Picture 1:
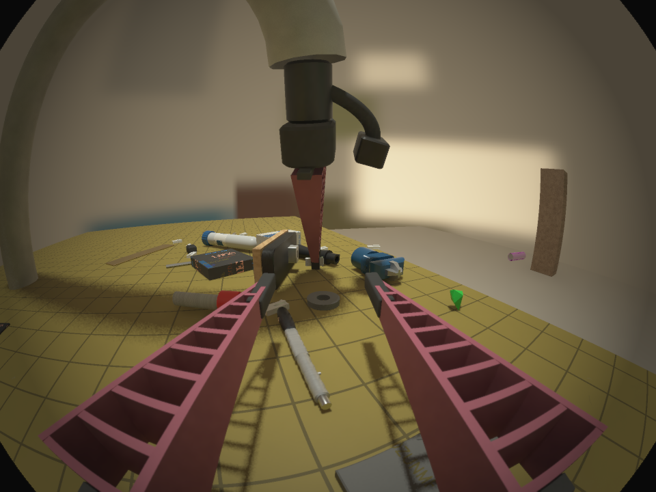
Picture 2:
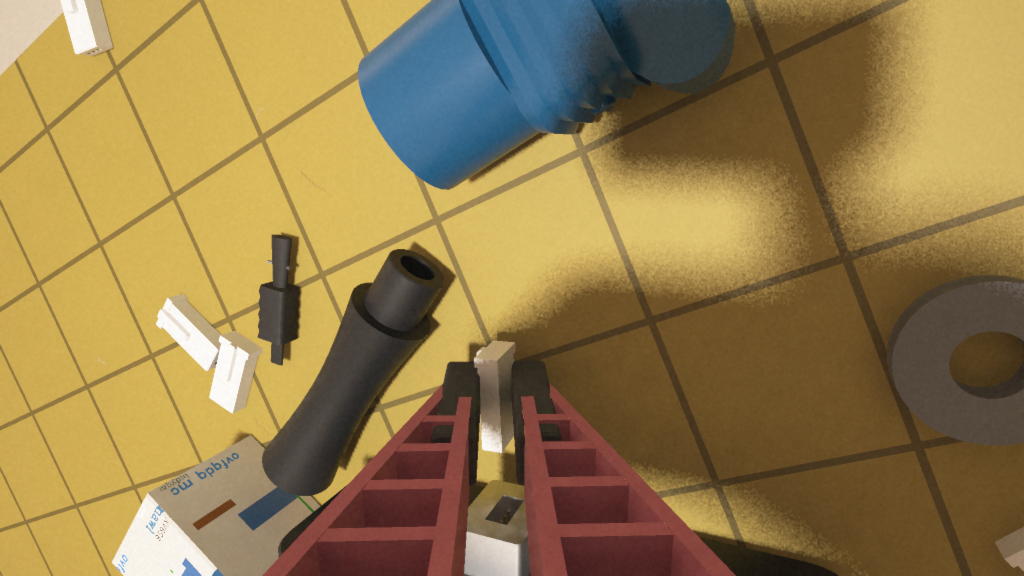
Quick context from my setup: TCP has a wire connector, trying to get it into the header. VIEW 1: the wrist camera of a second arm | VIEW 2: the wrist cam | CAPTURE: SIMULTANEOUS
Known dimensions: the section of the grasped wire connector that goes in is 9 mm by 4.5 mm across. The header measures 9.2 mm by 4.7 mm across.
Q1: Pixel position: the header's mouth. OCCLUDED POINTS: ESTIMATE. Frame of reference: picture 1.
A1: (297, 254)
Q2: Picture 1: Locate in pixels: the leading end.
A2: (305, 261)
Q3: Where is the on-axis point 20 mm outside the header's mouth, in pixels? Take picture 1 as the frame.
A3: (314, 254)
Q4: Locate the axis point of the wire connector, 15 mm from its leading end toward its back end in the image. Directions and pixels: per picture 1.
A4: (318, 261)
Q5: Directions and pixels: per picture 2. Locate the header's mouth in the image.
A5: (505, 509)
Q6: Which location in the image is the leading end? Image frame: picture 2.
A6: (500, 441)
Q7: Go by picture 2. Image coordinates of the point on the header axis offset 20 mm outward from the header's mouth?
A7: (504, 417)
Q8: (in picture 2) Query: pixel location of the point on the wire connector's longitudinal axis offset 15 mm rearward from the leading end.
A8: (496, 377)
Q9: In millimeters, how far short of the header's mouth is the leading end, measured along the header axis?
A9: 8.5 mm
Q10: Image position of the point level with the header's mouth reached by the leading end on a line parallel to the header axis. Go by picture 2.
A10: (500, 477)
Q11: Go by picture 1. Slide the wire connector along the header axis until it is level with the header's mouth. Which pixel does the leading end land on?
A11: (298, 261)
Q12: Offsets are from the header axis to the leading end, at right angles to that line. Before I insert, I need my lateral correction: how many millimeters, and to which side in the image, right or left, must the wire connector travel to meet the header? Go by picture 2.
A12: 1.0 mm, right
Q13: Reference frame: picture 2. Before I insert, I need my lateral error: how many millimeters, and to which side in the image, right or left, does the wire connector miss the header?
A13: 1.0 mm, left
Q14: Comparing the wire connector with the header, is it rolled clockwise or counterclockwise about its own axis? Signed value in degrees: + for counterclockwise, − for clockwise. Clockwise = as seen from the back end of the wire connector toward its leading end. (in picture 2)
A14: 2.0
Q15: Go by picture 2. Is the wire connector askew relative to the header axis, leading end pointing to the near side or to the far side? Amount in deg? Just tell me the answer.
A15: Far side, 2.0 degrees
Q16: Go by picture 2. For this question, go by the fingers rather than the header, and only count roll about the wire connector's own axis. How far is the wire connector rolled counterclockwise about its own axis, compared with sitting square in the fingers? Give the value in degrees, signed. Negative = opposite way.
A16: -22.1
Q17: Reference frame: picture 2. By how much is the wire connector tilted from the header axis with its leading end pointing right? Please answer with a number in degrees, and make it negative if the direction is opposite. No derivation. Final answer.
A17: 2.5
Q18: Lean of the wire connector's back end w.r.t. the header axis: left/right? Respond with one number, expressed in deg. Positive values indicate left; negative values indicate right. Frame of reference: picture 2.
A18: 2.5
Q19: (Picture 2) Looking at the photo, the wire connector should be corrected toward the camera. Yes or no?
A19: Yes
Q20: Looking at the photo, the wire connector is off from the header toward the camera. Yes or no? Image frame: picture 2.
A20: No
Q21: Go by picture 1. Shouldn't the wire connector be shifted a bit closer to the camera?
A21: Yes
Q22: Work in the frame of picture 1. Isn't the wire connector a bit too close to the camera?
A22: No
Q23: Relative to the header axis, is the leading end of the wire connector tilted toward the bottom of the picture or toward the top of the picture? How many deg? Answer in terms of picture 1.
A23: Down, 3.1 degrees
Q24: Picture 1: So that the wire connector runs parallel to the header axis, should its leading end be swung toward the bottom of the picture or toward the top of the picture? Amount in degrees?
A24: Up, 3.1 degrees
